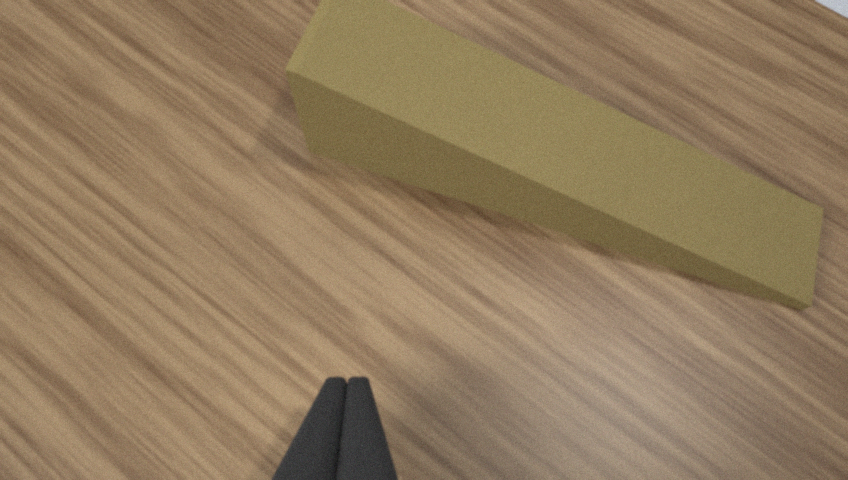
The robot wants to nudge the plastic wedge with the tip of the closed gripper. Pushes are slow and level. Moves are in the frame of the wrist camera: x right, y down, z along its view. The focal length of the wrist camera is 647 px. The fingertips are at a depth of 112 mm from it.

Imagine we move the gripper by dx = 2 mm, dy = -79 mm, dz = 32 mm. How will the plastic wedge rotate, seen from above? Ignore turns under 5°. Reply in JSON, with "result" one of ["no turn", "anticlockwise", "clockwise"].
{"result": "clockwise"}

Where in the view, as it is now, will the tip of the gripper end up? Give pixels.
(375, 17)

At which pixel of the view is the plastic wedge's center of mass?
(500, 138)

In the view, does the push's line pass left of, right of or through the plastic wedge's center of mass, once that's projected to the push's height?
Left of it

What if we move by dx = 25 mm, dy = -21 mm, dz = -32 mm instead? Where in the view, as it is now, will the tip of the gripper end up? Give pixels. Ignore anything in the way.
(522, 312)

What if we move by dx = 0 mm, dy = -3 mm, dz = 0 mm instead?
(350, 391)
